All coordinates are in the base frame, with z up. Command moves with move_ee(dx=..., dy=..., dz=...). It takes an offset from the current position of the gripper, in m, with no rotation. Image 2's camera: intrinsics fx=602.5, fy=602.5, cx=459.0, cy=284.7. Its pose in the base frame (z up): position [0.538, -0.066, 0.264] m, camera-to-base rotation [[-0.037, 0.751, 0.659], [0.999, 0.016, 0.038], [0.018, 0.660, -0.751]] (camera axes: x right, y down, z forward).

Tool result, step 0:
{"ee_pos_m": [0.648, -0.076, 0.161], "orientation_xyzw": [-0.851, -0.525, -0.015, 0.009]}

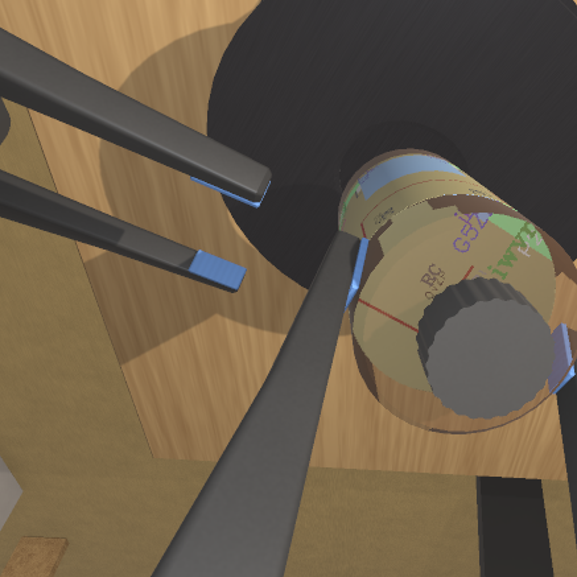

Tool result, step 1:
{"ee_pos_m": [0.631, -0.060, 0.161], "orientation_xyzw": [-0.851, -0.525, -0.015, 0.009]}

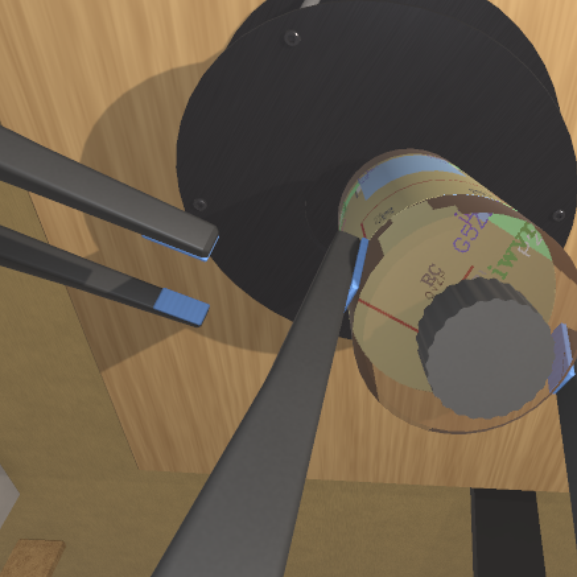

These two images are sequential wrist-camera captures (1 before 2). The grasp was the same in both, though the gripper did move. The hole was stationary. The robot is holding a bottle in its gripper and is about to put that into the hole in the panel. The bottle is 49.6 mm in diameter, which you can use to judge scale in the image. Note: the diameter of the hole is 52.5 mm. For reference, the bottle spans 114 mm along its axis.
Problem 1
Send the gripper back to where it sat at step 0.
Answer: move_ee(dx=0.017, dy=-0.016, dz=0.000)
